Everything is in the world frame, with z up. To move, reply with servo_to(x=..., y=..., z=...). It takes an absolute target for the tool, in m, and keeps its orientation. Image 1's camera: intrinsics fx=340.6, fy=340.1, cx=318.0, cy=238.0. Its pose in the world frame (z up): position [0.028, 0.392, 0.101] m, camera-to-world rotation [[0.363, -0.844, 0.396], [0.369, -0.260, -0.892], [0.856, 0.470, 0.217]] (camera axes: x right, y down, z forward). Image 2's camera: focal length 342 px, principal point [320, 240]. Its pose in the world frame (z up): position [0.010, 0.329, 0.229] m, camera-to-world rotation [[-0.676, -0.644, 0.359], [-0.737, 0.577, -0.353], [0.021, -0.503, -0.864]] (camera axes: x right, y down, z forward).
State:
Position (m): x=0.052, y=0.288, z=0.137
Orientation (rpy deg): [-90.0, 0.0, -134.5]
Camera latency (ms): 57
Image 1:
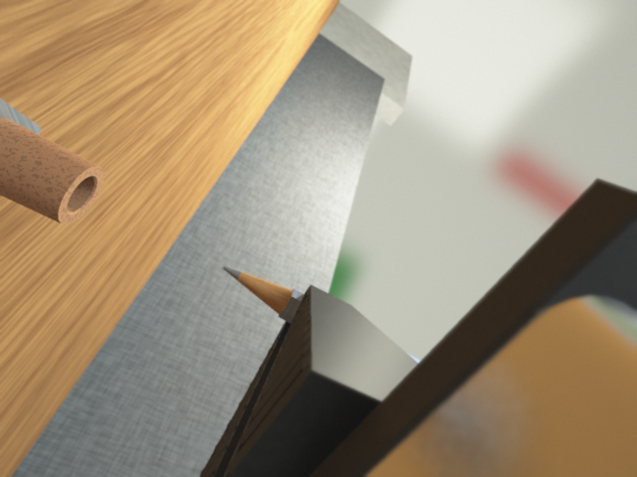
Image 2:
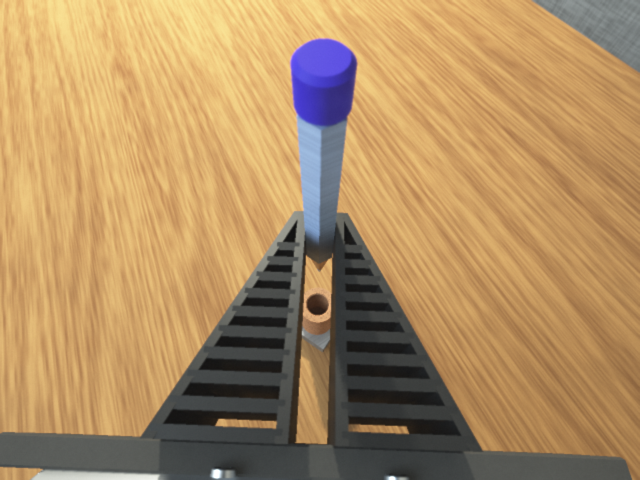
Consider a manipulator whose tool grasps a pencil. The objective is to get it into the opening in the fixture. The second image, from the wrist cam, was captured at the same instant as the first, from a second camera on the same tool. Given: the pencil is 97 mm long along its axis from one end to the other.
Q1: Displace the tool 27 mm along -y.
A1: servo_to(x=0.052, y=0.261, z=0.137)

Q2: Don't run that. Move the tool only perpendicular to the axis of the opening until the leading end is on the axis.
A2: servo_to(x=0.053, y=0.287, z=0.137)
